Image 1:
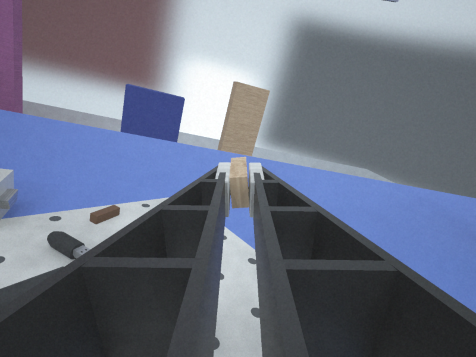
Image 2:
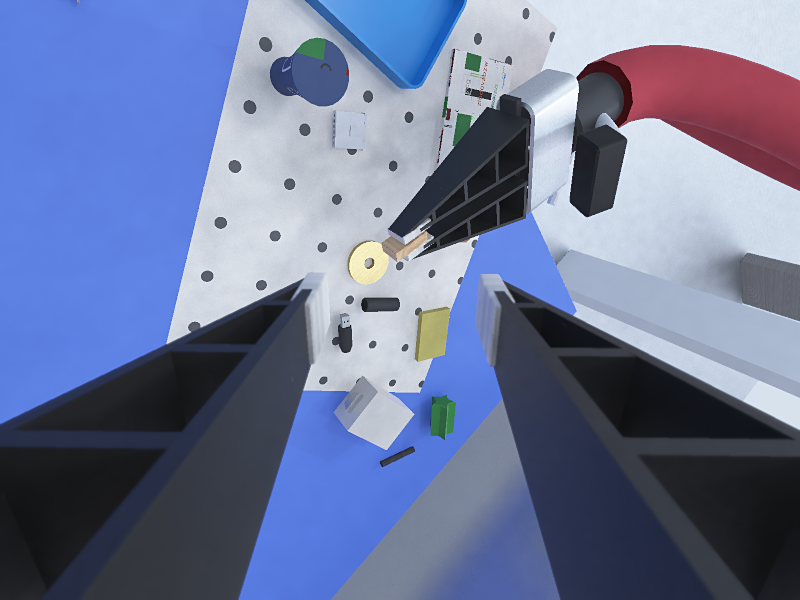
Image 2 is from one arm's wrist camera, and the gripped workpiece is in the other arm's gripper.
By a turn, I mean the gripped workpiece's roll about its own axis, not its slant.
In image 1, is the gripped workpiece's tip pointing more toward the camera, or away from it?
away
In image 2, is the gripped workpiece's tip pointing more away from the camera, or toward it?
toward
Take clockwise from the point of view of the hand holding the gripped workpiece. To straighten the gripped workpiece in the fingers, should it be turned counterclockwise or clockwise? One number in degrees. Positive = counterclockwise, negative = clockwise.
-5
